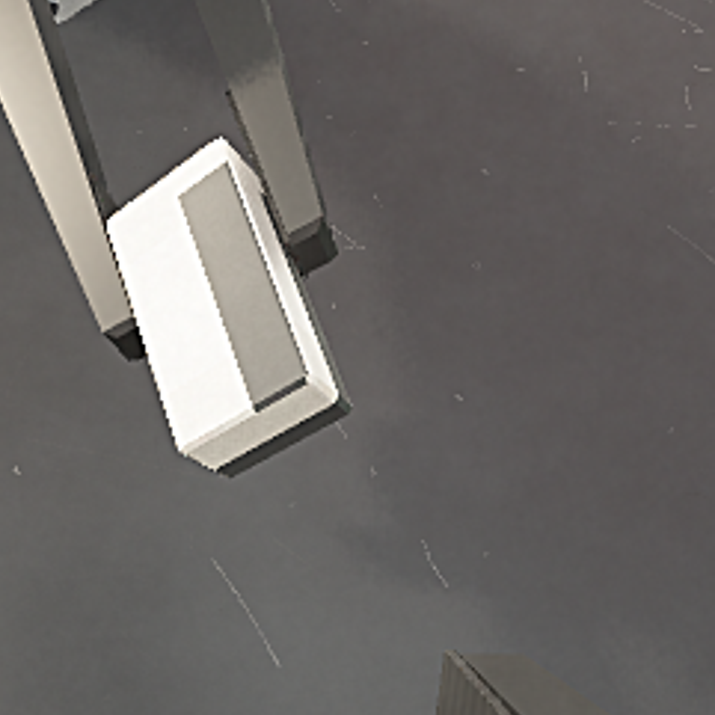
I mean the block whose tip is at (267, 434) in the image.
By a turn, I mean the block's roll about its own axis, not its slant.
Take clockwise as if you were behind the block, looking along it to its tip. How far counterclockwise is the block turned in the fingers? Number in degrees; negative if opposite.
-10
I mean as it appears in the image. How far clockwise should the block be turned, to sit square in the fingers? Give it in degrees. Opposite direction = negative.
10
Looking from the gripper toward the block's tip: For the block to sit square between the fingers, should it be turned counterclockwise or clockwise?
Counterclockwise
